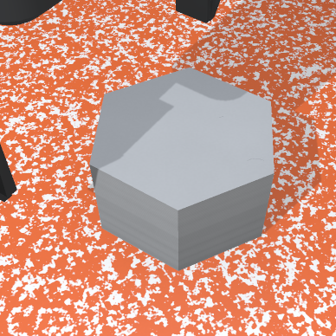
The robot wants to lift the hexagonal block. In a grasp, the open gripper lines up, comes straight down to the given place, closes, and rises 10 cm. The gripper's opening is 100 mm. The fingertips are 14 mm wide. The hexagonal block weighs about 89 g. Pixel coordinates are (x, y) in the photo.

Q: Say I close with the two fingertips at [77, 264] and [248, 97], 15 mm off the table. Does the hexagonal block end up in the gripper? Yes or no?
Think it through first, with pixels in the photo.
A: Way in: clear.
The fingers overlap it by 18 mm from their tips.
Width at the pads: 58 mm
Once gripped, the pads press on it head-on.
Weight: about 89 g
Center of mass: [184, 166], 2 mm horizontally from the middle of where it's gripped
The pads can hold that.
Answer: Yes
